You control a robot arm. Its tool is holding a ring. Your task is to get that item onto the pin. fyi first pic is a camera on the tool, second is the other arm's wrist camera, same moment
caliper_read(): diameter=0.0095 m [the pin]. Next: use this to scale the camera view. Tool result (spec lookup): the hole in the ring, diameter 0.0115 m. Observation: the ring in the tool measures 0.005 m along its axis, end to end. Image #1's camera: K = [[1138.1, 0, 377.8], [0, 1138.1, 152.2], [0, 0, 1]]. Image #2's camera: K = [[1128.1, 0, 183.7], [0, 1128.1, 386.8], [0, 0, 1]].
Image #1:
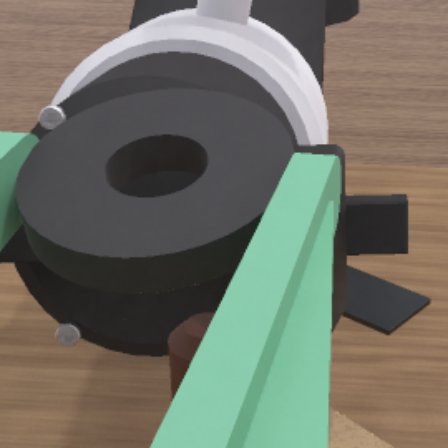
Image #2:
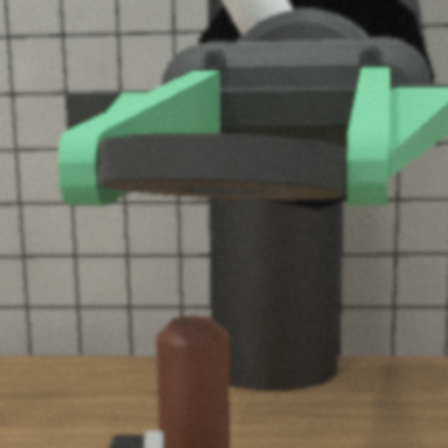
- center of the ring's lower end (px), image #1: [163, 201]
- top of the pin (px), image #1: [206, 324]
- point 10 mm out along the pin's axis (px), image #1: [203, 252]
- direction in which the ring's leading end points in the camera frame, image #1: [0.04, 0.80, 0.60]
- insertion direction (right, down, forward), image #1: [-0.02, 0.91, 0.42]
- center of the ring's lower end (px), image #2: [222, 191]
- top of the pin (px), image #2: [191, 320]
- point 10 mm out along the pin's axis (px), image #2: [189, 243]
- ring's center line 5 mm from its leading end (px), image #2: [224, 150]
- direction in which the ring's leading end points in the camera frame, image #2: [-0.04, 0.99, 0.11]
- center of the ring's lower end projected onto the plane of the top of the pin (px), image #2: [224, 320]
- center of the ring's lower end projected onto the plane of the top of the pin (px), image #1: [171, 323]
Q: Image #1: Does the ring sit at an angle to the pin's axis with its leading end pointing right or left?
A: right
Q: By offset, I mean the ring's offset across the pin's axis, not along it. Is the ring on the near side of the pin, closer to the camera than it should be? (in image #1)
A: No
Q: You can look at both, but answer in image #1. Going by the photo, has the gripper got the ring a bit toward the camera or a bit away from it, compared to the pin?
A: A bit away from the camera, 0.9 mm.
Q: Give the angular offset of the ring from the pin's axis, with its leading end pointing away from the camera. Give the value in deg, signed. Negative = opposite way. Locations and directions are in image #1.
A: 11
